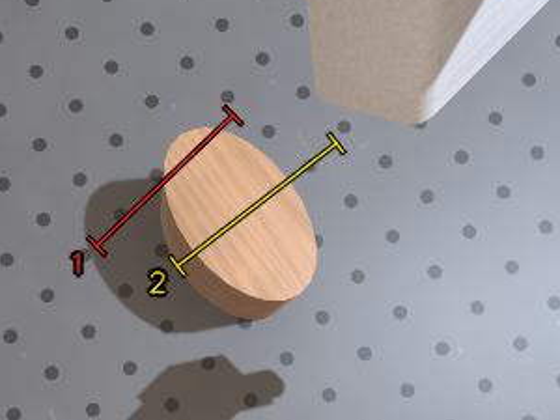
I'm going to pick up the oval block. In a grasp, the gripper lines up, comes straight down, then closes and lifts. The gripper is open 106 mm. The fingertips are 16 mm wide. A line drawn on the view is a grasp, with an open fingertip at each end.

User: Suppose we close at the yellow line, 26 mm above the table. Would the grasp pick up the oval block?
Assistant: Yes.
